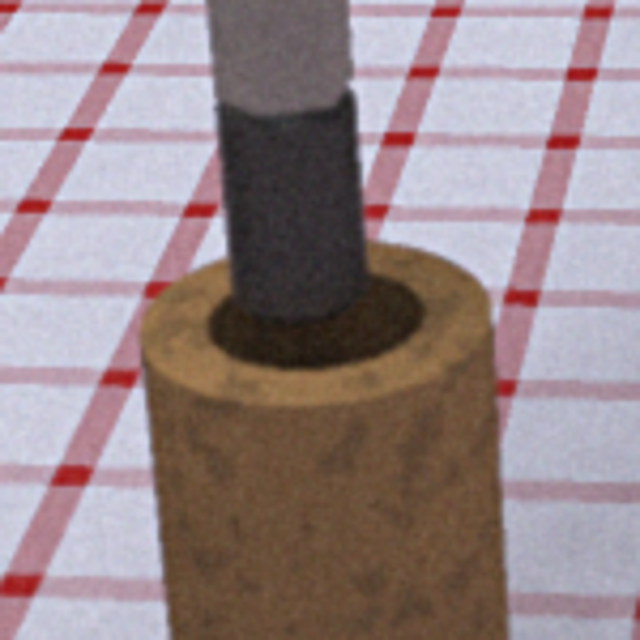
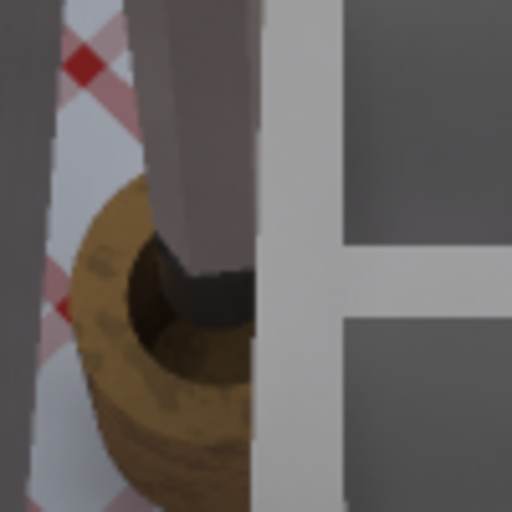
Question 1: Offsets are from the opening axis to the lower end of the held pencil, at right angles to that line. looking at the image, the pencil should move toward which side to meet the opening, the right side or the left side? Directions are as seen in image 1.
the right side

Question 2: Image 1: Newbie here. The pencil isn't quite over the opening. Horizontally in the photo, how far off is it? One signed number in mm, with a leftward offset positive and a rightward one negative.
+1 mm

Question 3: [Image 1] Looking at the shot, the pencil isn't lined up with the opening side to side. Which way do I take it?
Right
